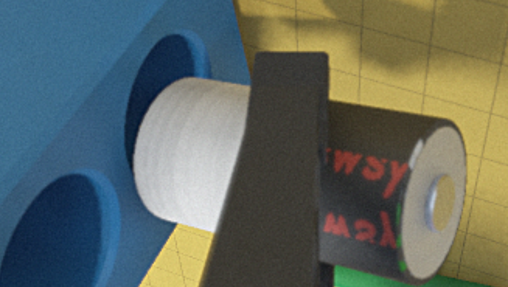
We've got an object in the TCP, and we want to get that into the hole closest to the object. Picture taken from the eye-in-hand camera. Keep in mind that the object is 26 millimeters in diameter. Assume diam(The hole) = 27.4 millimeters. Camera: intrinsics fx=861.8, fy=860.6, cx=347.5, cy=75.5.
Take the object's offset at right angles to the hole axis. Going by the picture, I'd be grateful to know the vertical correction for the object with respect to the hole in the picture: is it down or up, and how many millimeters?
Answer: Up, 6.5 mm
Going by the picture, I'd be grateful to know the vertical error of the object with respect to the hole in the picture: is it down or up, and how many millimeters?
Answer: Down, 6.5 mm
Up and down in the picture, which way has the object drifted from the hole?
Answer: Down
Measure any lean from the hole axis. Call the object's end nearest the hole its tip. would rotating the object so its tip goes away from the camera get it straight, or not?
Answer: no
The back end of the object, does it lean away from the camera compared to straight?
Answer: No
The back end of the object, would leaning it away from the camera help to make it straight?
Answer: Yes
